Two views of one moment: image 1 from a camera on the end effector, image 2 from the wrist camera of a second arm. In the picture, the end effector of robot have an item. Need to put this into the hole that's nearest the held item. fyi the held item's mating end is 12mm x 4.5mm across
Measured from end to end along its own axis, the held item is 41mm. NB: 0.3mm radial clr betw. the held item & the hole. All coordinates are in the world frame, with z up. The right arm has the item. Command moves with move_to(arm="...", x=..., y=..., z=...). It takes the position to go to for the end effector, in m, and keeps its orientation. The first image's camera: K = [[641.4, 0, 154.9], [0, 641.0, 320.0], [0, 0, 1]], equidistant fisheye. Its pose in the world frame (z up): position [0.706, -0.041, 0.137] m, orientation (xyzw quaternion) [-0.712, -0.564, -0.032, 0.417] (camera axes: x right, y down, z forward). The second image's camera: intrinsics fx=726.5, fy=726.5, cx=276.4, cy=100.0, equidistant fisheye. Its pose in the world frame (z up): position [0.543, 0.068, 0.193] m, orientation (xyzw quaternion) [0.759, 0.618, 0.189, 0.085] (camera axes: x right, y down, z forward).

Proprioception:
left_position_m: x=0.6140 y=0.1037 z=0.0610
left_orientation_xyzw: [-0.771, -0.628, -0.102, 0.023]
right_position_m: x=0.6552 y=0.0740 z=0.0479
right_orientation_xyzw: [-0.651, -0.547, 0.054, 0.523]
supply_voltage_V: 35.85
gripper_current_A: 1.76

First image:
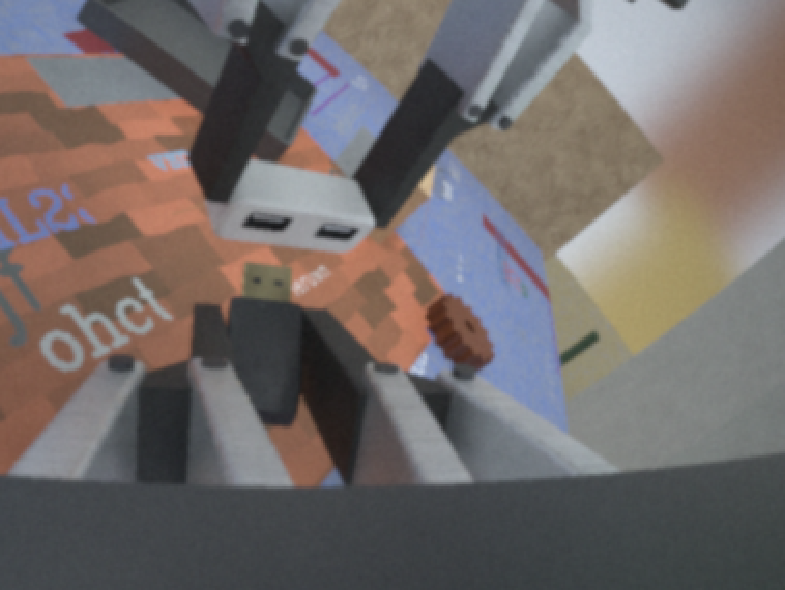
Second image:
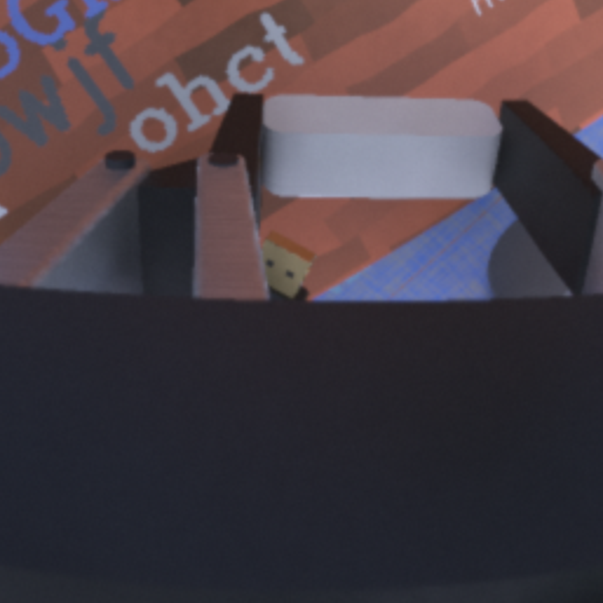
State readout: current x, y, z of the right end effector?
x=0.6552 y=0.0740 z=0.0479

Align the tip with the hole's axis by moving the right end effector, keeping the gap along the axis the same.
move_to(arm="right", x=0.6563, y=0.0805, z=0.0478)
